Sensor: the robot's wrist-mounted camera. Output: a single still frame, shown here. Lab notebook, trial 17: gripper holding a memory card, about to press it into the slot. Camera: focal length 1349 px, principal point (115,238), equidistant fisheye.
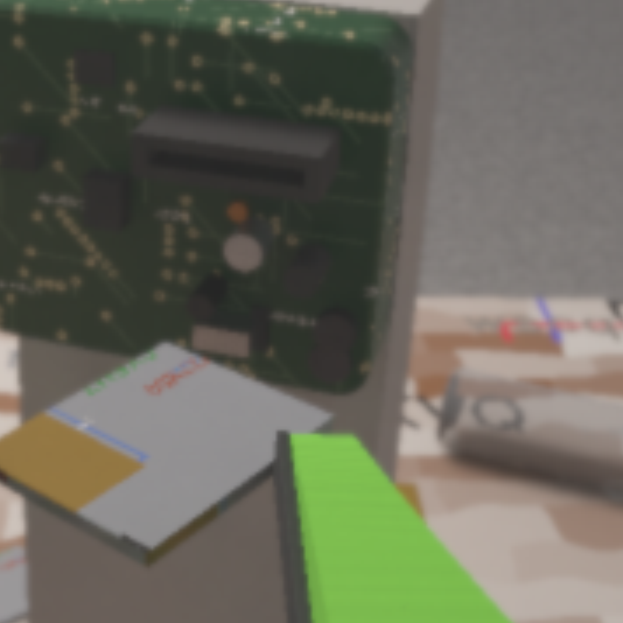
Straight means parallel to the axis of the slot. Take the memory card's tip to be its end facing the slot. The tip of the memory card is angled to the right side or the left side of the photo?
It is angled to the right side.
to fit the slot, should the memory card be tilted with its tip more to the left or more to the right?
left
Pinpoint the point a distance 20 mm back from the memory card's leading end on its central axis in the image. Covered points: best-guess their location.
(133,458)
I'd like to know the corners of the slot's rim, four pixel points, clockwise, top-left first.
(145,148), (305,170), (304,187), (145,164)
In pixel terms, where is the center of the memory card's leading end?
(247,384)
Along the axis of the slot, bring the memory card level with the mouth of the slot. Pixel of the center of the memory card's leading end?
(337,227)
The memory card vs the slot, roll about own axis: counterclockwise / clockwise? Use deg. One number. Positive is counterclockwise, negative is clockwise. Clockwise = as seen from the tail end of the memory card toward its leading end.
-1
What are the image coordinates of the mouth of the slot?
(223,167)
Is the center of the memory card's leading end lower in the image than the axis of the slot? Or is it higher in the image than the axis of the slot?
Lower
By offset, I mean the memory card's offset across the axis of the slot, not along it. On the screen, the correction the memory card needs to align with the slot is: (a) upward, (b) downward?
(a) upward
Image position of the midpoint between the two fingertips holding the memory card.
(125,444)
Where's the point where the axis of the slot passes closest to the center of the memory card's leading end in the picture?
(104,307)
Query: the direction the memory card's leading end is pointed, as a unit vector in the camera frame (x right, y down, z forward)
[0.66, -0.31, 0.68]
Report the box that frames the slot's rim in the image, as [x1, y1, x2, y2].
[145, 148, 305, 187]
